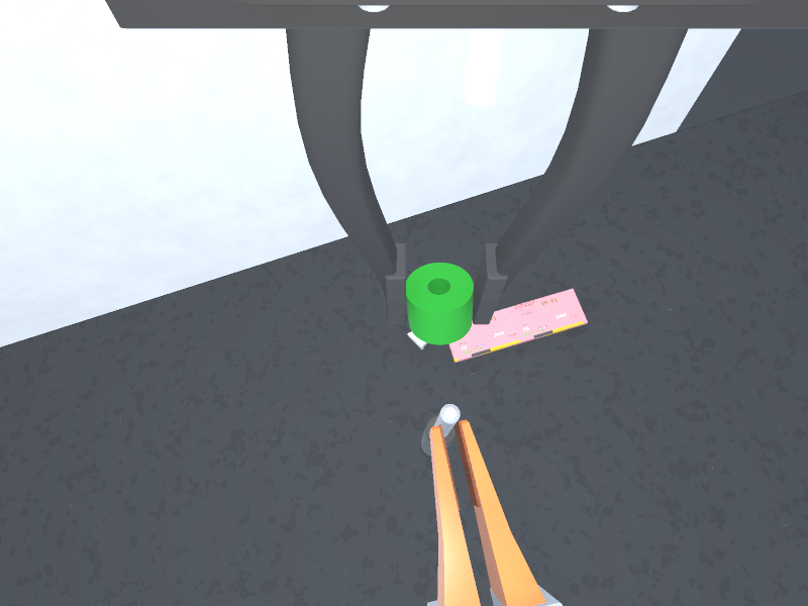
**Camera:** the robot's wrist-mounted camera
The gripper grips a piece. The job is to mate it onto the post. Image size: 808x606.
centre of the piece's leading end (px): (440, 319)
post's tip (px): (450, 413)
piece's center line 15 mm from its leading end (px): (439, 292)
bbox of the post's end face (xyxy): [445, 407, 456, 418]
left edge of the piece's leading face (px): (408, 321)
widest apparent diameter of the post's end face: 12 px
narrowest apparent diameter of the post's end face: 11 px
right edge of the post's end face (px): (456, 413)
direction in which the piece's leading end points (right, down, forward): [0.08, 0.66, 0.75]
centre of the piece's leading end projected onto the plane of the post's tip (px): (439, 325)
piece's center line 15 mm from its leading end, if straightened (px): (443, 305)
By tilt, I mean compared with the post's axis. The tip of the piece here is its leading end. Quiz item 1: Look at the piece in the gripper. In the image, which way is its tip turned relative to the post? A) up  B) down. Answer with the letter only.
B
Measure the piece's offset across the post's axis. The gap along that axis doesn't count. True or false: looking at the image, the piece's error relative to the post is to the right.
False
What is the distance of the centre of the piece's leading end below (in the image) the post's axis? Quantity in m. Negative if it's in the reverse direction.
-0.0337
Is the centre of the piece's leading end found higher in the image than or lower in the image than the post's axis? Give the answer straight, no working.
higher
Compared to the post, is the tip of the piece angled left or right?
Right.
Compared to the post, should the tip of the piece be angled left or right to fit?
Left.
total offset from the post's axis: 0.0339 m
